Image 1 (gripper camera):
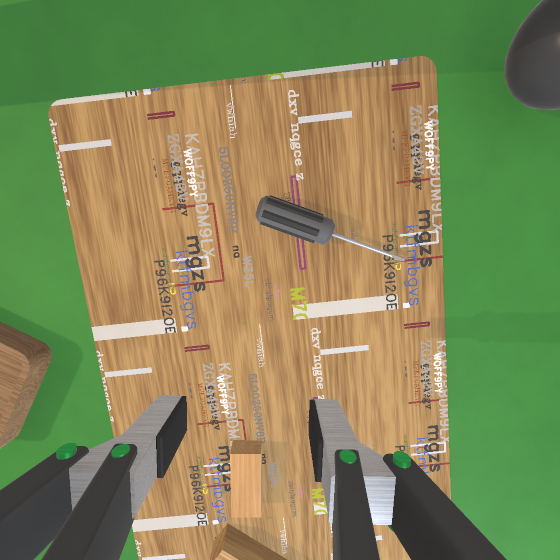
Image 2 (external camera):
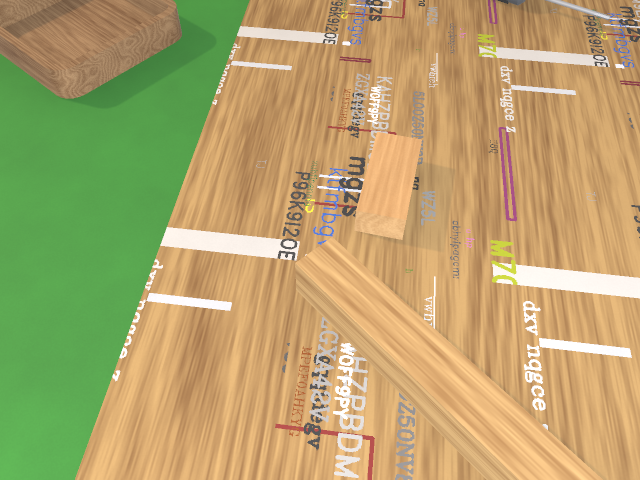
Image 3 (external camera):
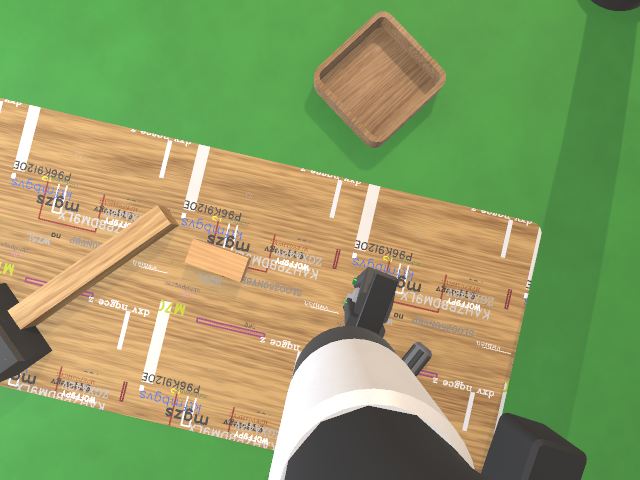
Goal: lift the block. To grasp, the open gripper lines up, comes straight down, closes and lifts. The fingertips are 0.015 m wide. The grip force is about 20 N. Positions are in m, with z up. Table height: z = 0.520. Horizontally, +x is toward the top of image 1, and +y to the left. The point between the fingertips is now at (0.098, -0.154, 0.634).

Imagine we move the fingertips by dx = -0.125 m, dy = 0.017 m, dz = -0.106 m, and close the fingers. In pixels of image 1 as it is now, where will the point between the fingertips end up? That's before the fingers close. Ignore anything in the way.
(244, 476)

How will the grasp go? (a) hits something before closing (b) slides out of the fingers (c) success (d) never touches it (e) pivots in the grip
c
